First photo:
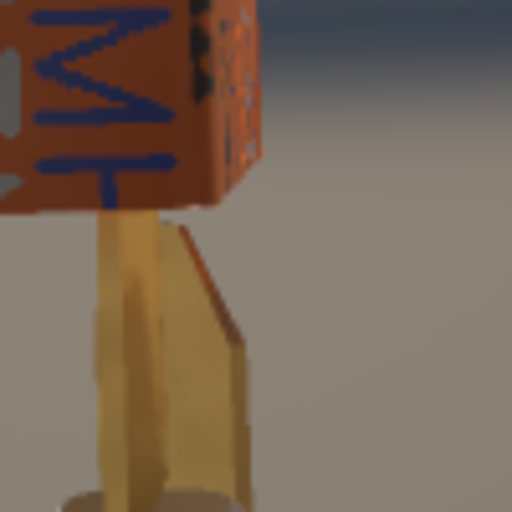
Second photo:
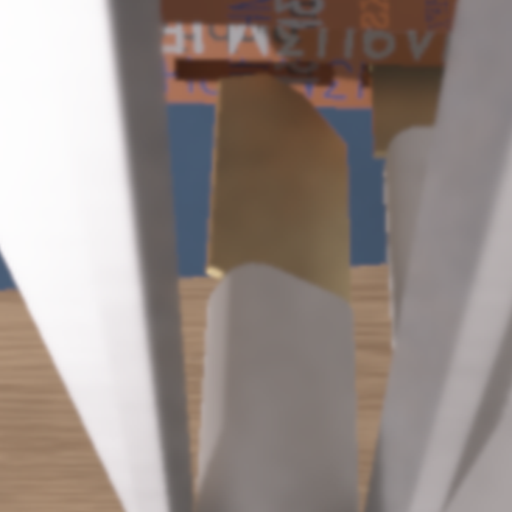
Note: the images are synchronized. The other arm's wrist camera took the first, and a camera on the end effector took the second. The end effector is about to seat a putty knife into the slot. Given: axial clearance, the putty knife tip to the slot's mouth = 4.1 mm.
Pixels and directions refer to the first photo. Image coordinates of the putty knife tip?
(160, 223)

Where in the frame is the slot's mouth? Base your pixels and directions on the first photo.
(172, 167)

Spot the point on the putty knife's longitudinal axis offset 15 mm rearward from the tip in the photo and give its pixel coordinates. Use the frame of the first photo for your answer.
(167, 420)

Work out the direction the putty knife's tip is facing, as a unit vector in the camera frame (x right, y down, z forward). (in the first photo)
[-0.03, -0.99, 0.13]

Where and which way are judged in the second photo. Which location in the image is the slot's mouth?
(254, 72)

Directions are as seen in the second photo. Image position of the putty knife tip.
(284, 85)

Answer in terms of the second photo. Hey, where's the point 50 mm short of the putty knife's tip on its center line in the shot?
(281, 298)

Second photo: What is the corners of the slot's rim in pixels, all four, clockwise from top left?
(173, 57), (336, 62), (334, 86), (174, 81)

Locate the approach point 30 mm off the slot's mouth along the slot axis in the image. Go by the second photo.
(250, 190)

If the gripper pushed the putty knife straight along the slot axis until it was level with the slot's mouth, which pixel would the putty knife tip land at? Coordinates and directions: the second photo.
(284, 70)

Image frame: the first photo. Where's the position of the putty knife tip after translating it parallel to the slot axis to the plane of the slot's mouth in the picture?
(159, 170)

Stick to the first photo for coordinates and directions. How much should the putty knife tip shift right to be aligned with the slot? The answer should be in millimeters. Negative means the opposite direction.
1.0

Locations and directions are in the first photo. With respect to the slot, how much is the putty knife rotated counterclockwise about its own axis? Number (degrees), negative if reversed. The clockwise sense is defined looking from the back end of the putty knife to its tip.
-29.1

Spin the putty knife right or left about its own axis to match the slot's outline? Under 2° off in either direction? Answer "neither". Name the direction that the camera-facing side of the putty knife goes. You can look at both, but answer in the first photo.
left

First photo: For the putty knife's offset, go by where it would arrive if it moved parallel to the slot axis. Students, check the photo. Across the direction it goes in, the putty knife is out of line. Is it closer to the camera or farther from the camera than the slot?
Closer
